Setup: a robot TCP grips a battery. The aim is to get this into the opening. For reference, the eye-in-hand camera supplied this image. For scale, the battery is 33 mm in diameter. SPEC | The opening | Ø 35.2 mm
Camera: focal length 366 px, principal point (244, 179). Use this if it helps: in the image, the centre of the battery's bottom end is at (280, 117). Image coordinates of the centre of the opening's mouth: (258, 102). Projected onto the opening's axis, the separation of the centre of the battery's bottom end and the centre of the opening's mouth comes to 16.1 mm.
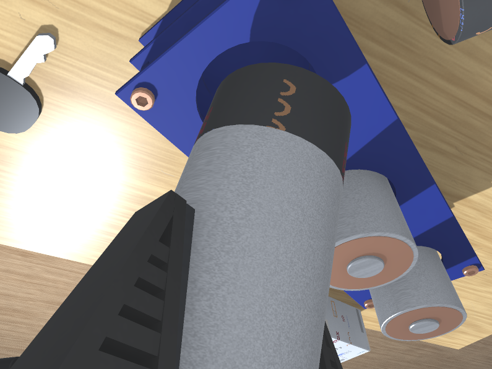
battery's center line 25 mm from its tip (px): (256, 206)
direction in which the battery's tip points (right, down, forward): [0.25, -0.82, 0.52]
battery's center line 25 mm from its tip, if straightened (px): (292, 192)
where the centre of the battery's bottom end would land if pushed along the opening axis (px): (275, 83)
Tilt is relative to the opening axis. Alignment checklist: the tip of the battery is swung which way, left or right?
right
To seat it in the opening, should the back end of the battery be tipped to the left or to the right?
right
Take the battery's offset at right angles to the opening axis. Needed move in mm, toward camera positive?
-5 mm
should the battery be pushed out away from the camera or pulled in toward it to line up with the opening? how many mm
pushed out away from the camera, 5 mm
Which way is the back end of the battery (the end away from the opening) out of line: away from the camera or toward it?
Away from the camera
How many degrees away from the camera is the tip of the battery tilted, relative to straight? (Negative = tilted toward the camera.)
-11°
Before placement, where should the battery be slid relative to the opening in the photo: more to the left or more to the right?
It should be slid more to the left.
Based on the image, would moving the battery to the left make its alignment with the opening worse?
No
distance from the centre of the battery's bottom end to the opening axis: 7 mm
